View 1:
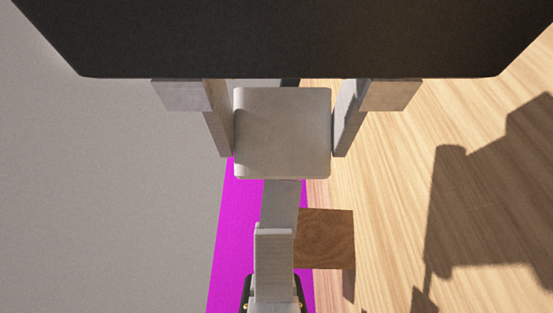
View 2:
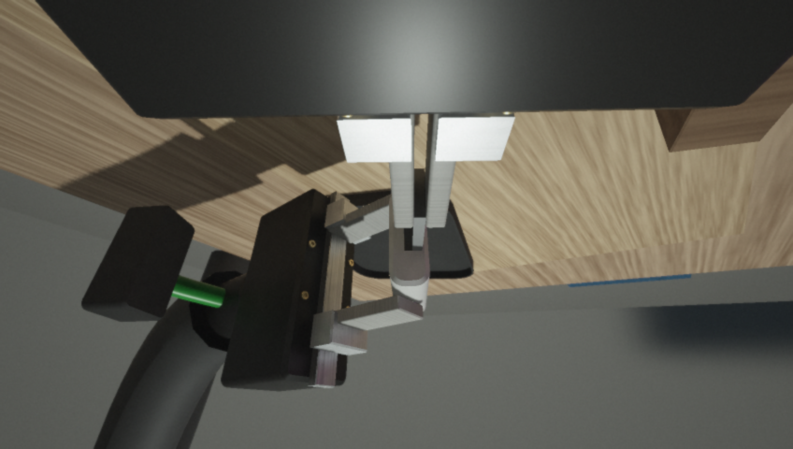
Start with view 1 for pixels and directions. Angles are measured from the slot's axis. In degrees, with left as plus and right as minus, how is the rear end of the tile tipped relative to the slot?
+6°

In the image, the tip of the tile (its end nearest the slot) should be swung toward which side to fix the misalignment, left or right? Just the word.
left

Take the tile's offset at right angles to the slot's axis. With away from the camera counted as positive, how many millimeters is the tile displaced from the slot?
4 mm

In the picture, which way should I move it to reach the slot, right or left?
right
